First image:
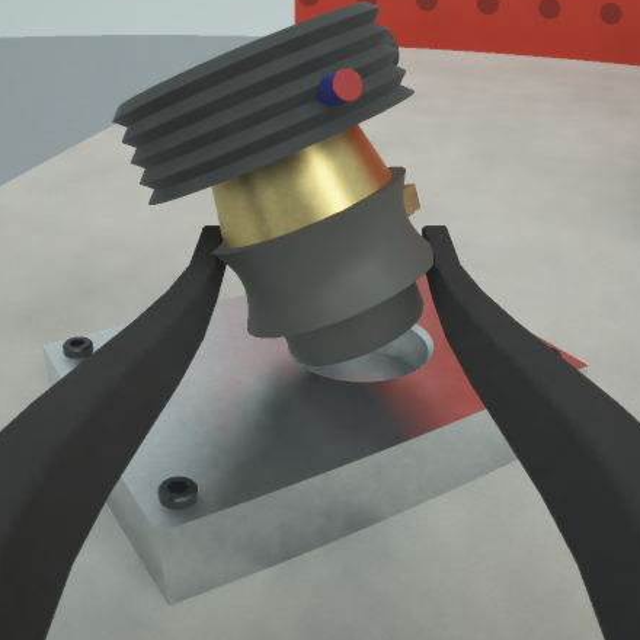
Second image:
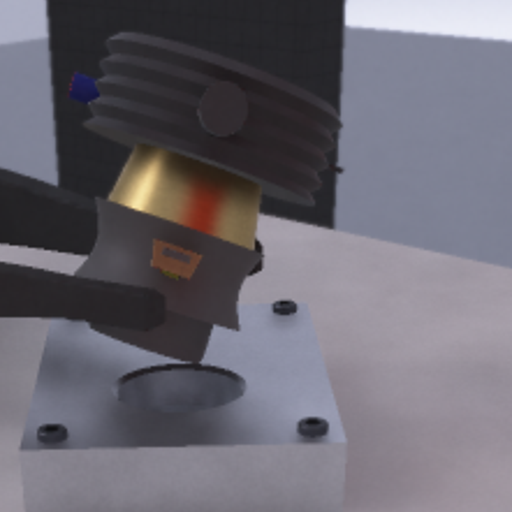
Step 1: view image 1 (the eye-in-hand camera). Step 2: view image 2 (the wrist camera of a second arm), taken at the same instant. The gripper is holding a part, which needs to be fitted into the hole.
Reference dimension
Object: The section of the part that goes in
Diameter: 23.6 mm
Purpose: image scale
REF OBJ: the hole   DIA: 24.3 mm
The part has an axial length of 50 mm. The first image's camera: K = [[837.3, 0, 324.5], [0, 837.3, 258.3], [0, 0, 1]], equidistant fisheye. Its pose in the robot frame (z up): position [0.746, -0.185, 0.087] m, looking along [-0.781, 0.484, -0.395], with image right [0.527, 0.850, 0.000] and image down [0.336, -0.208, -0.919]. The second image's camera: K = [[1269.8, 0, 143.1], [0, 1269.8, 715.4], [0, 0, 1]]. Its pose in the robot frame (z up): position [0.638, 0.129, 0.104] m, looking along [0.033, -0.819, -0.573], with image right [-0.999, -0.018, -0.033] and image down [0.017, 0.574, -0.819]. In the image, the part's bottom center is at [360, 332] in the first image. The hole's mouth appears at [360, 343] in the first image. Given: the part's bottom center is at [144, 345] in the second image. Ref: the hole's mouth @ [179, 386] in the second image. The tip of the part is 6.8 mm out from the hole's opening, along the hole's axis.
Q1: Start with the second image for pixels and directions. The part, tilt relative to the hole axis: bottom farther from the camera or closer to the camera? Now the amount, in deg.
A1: closer, 14.7°
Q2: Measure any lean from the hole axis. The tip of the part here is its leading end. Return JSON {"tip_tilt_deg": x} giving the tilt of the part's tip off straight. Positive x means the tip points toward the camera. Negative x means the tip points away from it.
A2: {"tip_tilt_deg": 14.7}
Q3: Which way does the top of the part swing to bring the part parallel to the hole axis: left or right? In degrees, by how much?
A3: left, 19.6°
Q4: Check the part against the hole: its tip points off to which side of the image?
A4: Left
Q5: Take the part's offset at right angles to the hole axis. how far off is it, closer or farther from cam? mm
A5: farther, 5.0 mm
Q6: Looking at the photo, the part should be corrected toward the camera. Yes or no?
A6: Yes
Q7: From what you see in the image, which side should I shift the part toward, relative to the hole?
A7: The right
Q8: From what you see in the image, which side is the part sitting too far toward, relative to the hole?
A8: The left
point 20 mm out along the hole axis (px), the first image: [363, 240]
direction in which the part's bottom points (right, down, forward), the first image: [0.38, 0.90, 0.22]
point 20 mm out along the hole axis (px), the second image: [177, 282]
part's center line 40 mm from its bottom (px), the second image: [210, 130]
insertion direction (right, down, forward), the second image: [0.03, 0.82, 0.57]
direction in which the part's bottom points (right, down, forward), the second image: [-0.31, 0.89, 0.33]
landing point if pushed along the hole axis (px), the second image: [145, 378]
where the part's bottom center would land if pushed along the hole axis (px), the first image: [359, 367]
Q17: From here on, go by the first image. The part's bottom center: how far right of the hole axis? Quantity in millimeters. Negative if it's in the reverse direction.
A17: -0.2
